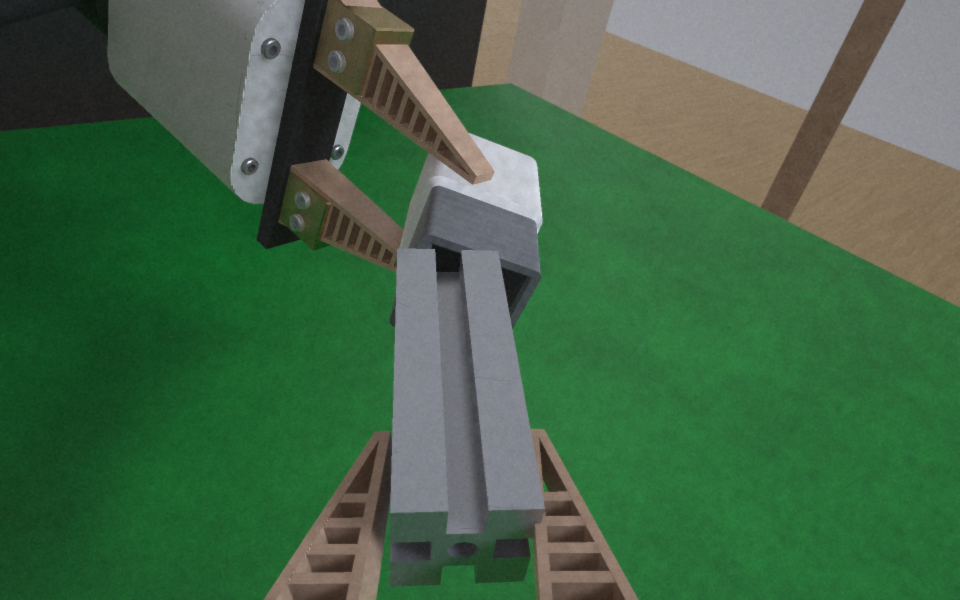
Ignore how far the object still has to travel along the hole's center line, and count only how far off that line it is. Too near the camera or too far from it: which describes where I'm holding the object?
Too near the camera.
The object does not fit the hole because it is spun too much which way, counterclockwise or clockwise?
counterclockwise
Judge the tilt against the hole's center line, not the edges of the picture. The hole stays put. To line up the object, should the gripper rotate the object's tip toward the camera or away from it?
Rotate the tip 2° away from the camera.
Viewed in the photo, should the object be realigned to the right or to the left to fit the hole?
Right
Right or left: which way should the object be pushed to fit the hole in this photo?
It should be pushed to the right.
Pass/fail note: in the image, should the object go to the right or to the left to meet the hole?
To the right
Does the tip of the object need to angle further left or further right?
Further right
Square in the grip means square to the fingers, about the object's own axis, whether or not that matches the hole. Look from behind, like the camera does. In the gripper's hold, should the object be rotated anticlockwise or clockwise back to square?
It should be rotated anticlockwise by 7 degrees.
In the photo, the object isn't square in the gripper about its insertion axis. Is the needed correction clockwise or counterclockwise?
Counterclockwise
